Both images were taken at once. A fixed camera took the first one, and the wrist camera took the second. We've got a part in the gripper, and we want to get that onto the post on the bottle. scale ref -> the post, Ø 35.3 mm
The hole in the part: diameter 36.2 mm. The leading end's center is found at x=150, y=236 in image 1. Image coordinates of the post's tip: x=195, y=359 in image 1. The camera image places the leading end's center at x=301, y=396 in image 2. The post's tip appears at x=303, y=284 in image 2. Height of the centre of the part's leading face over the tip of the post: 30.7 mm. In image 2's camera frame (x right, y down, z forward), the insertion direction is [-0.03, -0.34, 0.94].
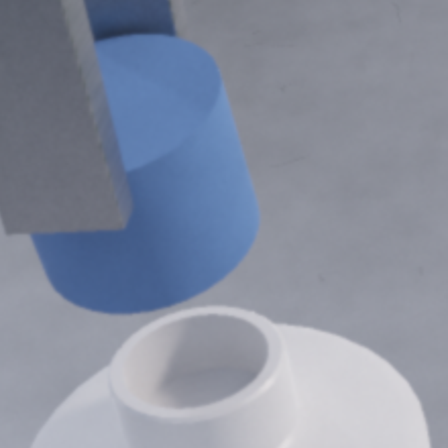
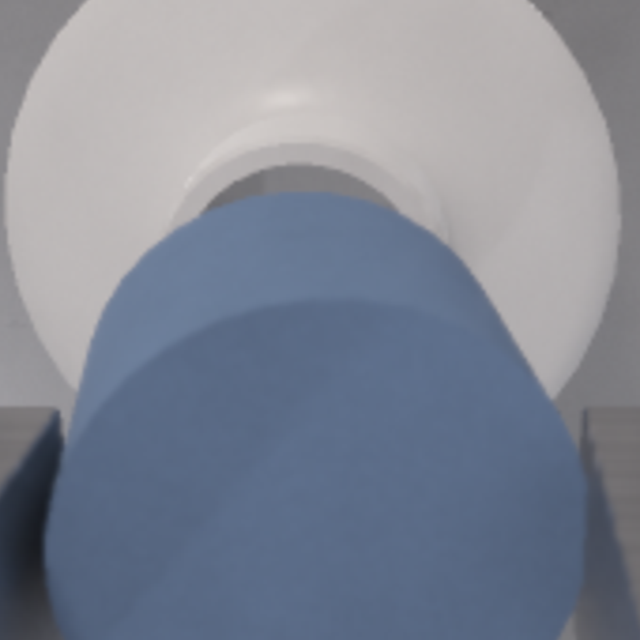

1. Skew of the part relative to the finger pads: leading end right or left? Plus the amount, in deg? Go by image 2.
10° left
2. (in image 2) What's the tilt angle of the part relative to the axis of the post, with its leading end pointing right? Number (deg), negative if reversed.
-8
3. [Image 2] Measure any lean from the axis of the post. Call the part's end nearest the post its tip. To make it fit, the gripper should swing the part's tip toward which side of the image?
Right
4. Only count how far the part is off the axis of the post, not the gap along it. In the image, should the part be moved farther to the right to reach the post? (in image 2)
No
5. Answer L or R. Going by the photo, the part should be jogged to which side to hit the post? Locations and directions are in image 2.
L
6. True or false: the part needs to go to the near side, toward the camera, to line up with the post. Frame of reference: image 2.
True
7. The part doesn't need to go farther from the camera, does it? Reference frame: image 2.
No, it doesn't.
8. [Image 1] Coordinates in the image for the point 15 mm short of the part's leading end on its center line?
x=129, y=174
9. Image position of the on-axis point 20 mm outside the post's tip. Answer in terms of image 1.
x=174, y=276
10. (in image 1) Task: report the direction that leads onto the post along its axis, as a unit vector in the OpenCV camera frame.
[0.23, 0.84, 0.50]
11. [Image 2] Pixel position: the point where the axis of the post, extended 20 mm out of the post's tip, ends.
x=289, y=342
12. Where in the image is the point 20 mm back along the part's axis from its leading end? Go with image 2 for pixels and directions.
x=316, y=490
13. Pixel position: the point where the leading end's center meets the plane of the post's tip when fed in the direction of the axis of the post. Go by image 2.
x=320, y=298
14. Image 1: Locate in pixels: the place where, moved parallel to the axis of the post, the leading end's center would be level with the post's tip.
x=184, y=366
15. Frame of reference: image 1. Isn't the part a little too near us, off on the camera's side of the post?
Yes
